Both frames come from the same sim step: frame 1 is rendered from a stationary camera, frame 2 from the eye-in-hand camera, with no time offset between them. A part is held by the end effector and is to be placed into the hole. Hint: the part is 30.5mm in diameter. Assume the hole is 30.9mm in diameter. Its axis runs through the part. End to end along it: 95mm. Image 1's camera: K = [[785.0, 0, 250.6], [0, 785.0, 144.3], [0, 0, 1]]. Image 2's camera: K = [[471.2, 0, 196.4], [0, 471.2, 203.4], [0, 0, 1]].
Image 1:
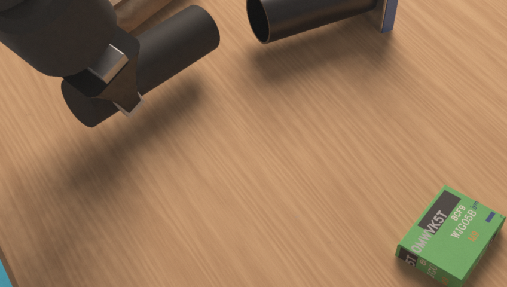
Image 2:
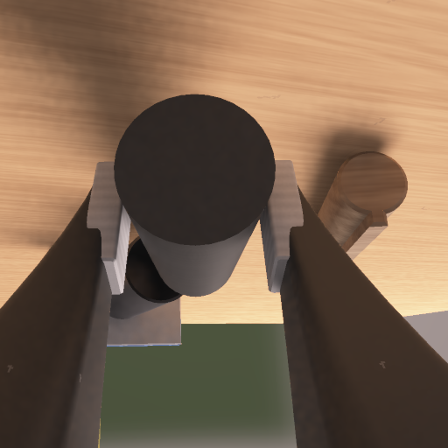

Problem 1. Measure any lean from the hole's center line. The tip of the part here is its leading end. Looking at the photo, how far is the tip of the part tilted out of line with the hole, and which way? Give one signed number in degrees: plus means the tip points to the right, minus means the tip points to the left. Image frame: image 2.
21°
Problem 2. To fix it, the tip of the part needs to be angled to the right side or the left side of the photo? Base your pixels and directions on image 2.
It needs to be angled to the left side.
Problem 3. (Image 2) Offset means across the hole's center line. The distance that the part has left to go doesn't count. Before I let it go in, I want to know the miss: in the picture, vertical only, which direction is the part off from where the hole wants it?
Down
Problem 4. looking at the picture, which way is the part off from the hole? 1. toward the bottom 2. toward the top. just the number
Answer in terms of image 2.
1
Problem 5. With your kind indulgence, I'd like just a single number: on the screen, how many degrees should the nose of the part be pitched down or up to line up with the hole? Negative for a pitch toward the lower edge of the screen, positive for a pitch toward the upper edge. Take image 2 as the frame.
-2°
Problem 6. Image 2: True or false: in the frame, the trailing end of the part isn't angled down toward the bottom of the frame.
False
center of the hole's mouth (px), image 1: [257, 18]
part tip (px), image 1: [202, 27]
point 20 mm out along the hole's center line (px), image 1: [228, 27]
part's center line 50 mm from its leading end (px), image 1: [140, 65]
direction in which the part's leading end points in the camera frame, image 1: [0.68, -0.51, 0.53]
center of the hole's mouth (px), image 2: [160, 265]
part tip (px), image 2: [195, 256]
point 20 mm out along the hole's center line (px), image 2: [174, 256]
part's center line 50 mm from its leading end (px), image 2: [195, 224]
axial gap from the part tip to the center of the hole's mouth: 36.5 mm
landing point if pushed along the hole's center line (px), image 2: [167, 273]
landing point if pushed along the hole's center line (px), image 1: [255, 11]
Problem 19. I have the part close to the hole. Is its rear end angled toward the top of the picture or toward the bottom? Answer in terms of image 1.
Bottom
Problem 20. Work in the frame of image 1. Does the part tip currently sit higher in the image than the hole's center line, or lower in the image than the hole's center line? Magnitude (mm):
higher, 4.5 mm
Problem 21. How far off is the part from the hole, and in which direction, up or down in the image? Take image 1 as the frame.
4.5 mm up
